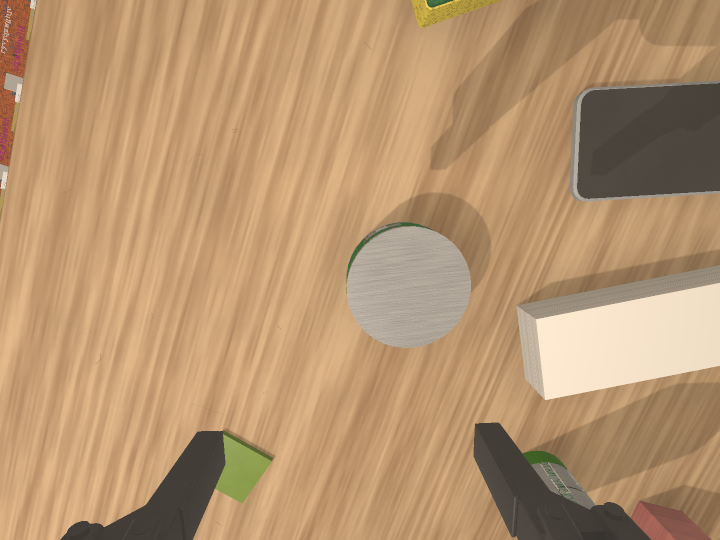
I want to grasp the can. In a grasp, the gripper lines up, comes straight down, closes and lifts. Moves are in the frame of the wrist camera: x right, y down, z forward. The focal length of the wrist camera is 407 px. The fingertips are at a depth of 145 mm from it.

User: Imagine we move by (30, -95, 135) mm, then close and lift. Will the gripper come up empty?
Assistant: Yes

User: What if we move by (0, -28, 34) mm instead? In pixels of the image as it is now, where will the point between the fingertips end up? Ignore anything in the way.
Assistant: (352, 346)

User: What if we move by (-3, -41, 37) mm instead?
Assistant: (346, 317)

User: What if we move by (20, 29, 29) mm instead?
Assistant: (399, 482)

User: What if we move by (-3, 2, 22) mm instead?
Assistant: (344, 424)
